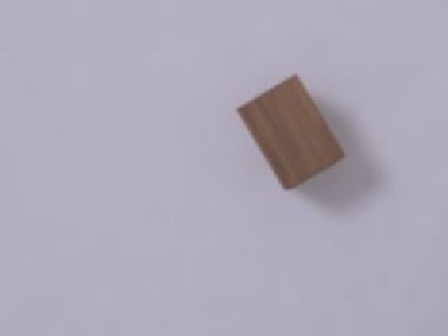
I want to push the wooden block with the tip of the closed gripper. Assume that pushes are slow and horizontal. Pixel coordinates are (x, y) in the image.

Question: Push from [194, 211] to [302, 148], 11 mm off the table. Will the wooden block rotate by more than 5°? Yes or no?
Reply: Yes
